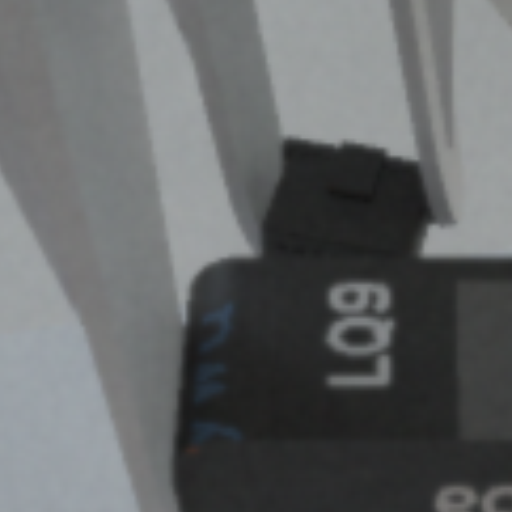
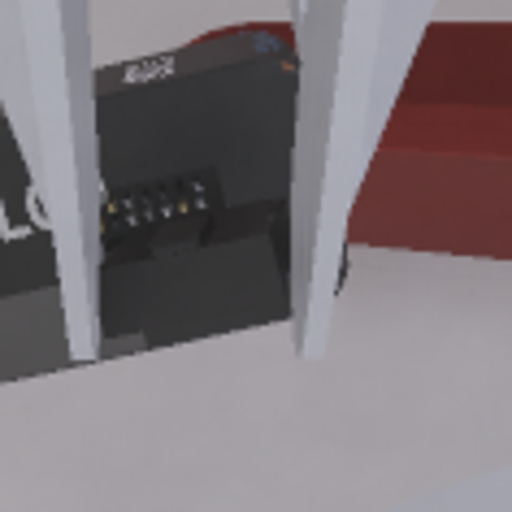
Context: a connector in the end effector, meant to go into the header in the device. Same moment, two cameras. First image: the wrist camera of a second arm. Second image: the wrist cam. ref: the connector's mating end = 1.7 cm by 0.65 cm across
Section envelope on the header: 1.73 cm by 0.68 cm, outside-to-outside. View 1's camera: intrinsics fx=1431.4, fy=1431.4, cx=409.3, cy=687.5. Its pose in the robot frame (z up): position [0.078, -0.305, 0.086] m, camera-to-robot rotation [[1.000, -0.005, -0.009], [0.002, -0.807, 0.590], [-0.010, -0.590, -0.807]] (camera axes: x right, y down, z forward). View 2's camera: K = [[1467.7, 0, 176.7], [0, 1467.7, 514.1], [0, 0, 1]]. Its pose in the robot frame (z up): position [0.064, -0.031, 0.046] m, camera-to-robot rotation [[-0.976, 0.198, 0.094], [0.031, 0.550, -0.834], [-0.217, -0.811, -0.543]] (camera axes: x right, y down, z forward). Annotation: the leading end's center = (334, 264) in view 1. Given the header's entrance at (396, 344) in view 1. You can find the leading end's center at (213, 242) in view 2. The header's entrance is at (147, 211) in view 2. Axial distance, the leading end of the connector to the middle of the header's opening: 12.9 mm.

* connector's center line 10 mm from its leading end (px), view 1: (355, 201)
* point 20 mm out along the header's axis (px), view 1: (397, 206)
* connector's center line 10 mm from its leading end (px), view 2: (193, 273)
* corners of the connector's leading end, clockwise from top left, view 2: (128, 228), (284, 194), (299, 255), (145, 287)
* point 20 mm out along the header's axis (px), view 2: (143, 259)
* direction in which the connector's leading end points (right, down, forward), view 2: [0.21, -0.47, 0.86]
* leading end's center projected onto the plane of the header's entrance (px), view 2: (210, 212)
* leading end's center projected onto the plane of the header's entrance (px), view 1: (331, 355)

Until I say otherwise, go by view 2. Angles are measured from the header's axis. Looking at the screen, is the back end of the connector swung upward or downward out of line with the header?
downward

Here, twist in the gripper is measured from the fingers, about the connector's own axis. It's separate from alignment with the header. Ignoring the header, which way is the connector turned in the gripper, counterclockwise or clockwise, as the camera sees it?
It's turned counterclockwise in the gripper.

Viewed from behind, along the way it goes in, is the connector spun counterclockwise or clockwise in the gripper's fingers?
counterclockwise

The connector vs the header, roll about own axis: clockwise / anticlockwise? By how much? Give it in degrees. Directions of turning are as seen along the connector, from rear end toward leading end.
2 deg anticlockwise
